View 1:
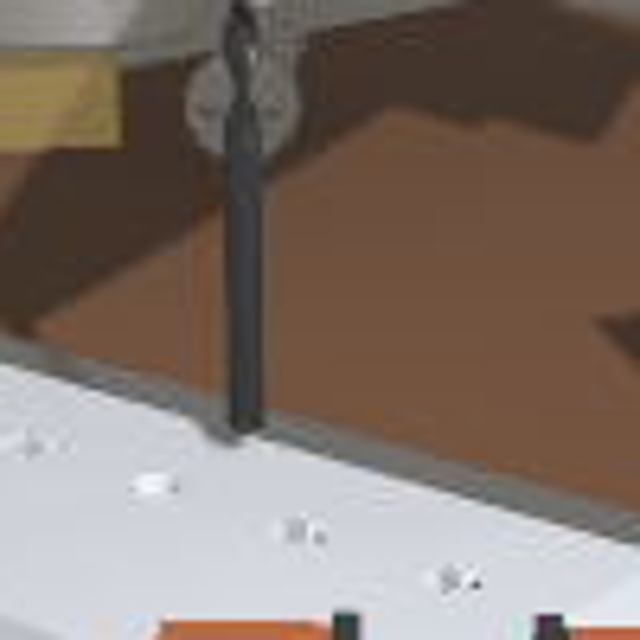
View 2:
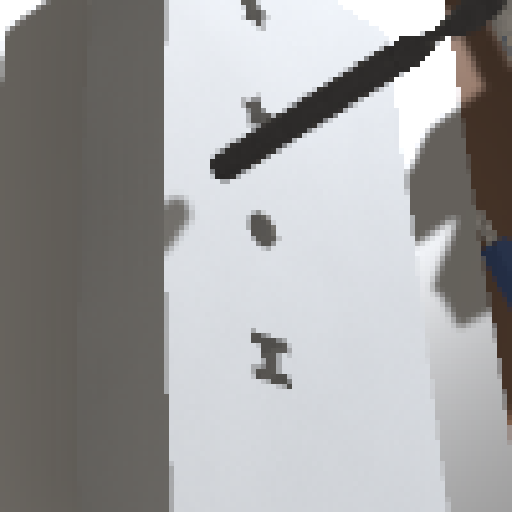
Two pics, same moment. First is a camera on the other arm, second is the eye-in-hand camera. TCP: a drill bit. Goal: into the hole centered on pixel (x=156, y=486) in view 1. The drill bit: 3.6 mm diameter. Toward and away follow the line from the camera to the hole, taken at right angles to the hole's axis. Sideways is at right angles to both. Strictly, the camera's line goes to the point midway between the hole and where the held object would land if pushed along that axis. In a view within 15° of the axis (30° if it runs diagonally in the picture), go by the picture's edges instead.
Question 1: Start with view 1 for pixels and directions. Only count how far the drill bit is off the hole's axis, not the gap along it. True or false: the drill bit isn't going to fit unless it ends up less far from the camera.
True
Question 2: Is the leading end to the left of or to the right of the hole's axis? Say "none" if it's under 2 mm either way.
Right
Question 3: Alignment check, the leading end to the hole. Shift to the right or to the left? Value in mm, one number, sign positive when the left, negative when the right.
8.8
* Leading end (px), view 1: (246, 427)
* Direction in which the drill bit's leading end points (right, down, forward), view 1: [0.00, 0.94, 0.33]
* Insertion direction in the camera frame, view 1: [-0.01, 0.94, 0.33]
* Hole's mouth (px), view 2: (263, 229)
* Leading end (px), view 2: (219, 170)
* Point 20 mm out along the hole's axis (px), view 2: (382, 160)
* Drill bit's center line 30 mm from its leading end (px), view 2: (410, 50)
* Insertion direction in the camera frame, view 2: [-0.79, 0.37, 0.49]
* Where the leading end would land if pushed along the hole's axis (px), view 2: (199, 182)
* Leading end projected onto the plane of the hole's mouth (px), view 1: (246, 461)
